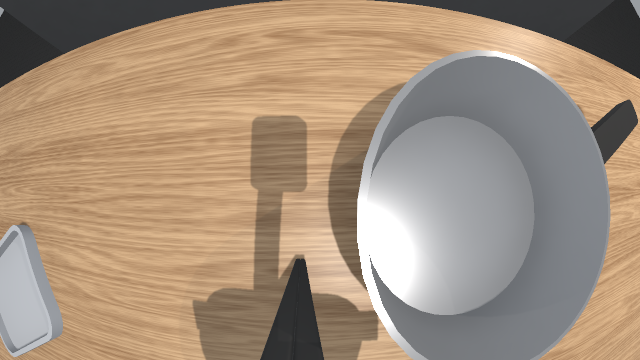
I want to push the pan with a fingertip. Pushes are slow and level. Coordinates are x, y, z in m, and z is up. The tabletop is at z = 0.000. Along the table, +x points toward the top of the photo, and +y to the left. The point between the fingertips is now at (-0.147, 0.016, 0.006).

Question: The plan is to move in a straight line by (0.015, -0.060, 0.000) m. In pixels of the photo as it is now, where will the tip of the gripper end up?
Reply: (398, 234)

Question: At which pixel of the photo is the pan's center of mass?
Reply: (486, 211)

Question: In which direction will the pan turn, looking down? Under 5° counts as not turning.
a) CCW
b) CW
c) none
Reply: c

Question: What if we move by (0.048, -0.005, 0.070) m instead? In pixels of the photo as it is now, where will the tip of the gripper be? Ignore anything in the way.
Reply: (301, 157)
